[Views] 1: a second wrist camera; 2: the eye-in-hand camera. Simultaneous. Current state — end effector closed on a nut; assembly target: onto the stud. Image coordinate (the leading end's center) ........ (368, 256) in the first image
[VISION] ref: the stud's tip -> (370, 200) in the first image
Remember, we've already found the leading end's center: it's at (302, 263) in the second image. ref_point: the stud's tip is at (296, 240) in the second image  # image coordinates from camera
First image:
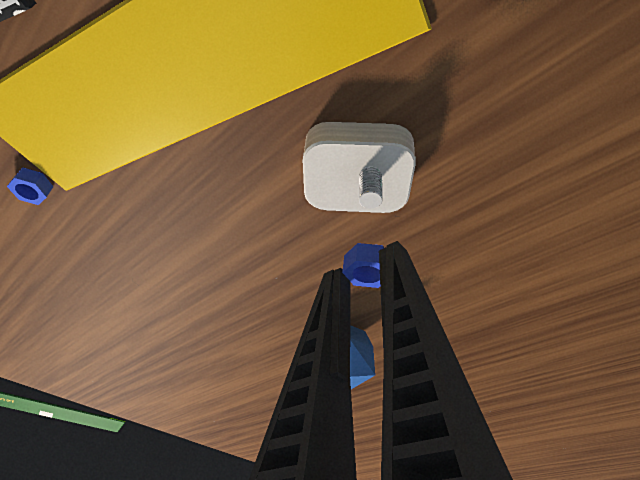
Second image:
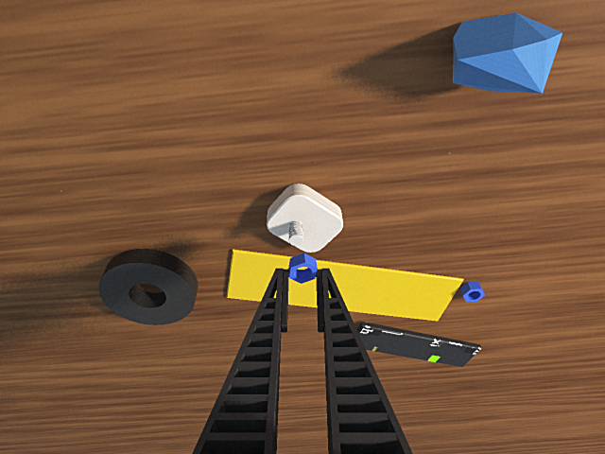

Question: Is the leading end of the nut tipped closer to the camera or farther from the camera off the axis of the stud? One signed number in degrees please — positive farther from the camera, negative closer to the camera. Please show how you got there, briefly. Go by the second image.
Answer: Leading end at (302, 263)
10 mm back along its center line: (304, 283)
If it were straight, that would be at (302, 283)
The difference has a component of 0.1 px farther from the camera
At about 1.94 px/mm, that's 0.1 / 1.94 = 0.1 mm
Its rear end leans asin(0.1 / 10) = 1° that way, so its leading end points closer to the camera
Answer: -1
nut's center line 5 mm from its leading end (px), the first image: (367, 274)
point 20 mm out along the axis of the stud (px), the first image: (370, 265)
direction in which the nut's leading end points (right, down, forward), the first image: [0.13, -0.77, 0.62]
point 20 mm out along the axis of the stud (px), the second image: (296, 277)
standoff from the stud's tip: 15.1 mm
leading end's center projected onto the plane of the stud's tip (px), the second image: (301, 236)
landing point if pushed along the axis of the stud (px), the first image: (368, 209)
